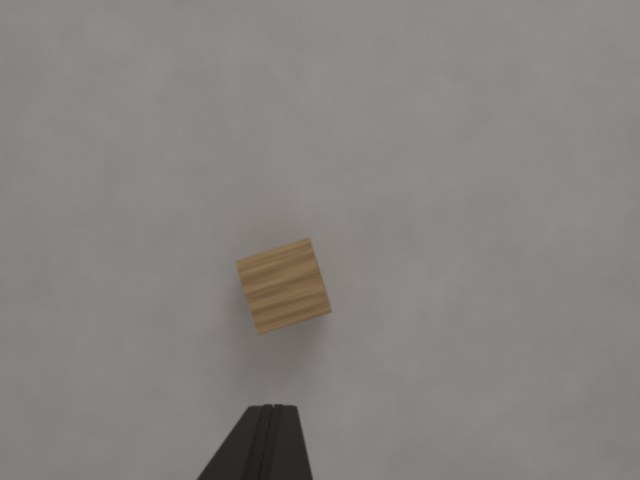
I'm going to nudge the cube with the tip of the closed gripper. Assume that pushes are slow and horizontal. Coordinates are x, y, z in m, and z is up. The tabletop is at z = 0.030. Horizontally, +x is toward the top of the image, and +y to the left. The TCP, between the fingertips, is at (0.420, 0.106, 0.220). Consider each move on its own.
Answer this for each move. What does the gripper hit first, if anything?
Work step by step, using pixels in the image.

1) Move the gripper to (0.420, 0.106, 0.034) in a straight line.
Path of the gripper's tip: (273, 413) to (298, 300)
Height above the table: 0.190 m to 0.004 m
After 0.148 m, a finger hits the cube at (299, 314).
Answer: The cube

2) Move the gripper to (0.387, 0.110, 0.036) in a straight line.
Path of the gripper's tip: (273, 413) to (291, 354)
Height above the table: 0.190 m to 0.006 m
Nothing is in the way.
Answer: Nothing

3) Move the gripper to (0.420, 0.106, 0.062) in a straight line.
Path of the gripper's tip: (273, 413) to (296, 308)
Height above the table: 0.190 m to 0.032 m
After 0.149 m, a finger hits the cube at (299, 314).
Answer: The cube
